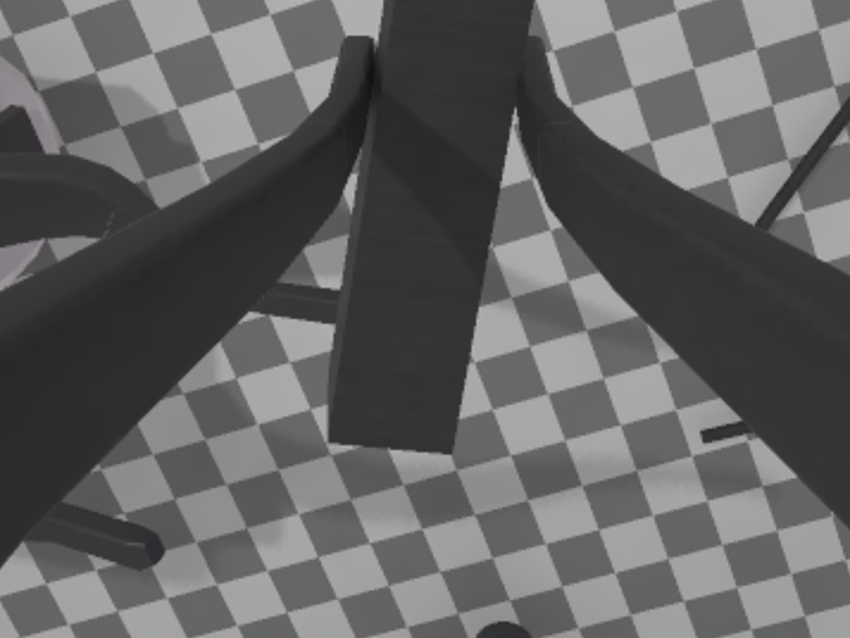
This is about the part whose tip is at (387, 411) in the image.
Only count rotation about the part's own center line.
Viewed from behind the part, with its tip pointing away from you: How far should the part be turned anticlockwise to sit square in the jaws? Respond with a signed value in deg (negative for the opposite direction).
-5
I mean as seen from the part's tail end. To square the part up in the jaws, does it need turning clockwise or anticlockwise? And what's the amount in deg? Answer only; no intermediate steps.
5° clockwise
